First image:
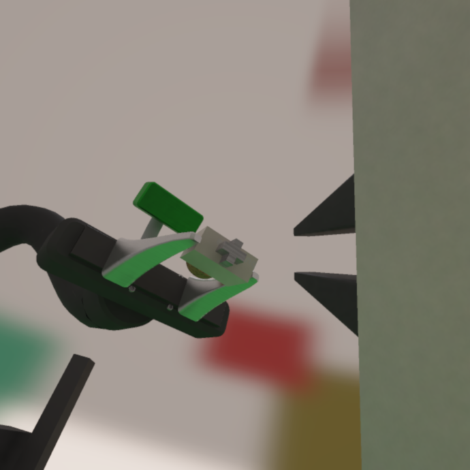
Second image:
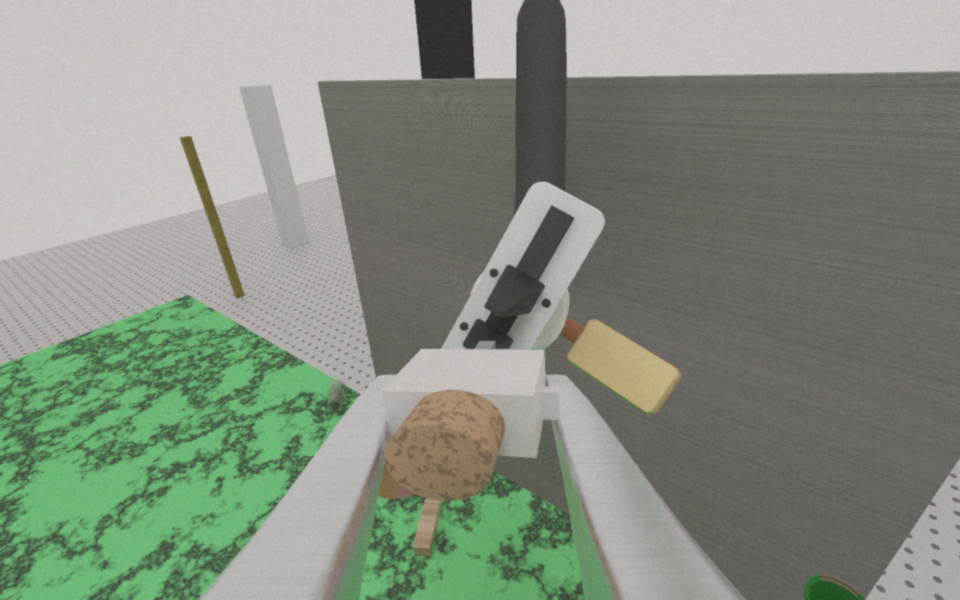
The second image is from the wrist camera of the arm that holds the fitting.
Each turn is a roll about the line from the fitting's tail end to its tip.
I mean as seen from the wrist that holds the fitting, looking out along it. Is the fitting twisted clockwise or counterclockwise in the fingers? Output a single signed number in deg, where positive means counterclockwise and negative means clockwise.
+5

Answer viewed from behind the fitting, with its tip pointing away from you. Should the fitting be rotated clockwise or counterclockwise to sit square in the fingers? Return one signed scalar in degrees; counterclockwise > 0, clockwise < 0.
-5

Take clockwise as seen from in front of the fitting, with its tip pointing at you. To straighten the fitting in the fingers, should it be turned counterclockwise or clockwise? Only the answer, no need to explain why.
Counterclockwise

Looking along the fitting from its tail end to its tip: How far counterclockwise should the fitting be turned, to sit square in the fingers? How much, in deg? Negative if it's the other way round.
-5
